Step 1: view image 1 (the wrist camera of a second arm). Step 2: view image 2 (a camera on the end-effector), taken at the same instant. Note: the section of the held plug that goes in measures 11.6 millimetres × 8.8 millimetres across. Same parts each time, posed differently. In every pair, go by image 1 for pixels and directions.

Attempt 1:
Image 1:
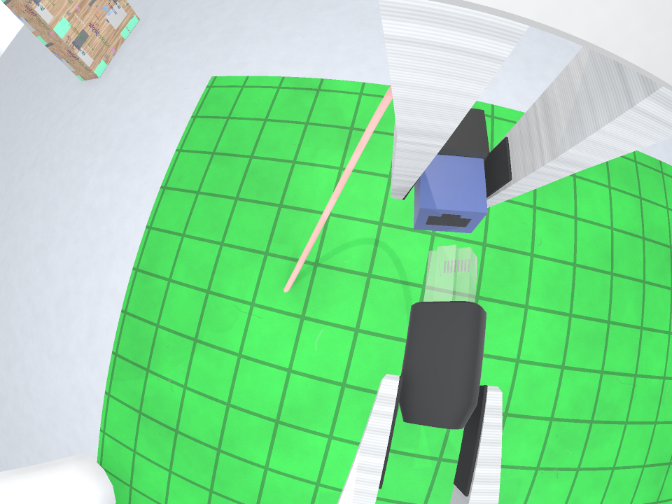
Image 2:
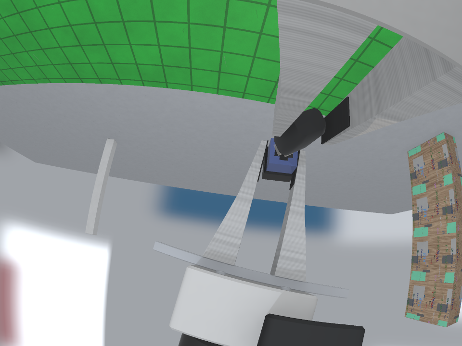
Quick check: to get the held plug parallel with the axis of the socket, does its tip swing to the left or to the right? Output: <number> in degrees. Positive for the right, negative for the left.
-3
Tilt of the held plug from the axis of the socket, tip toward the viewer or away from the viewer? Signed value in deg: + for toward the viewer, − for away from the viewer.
-9
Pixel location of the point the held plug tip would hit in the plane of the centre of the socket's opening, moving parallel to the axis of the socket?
[453, 221]

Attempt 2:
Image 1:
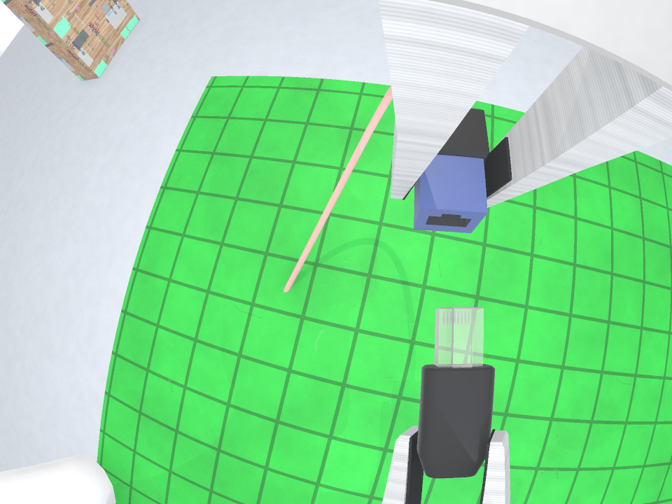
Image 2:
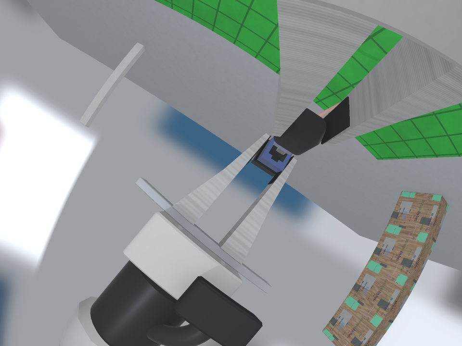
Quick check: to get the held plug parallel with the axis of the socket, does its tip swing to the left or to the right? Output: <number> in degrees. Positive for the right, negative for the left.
2
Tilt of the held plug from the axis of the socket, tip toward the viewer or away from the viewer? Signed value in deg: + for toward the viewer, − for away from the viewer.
2
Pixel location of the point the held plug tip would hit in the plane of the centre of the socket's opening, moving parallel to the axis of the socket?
[459, 222]
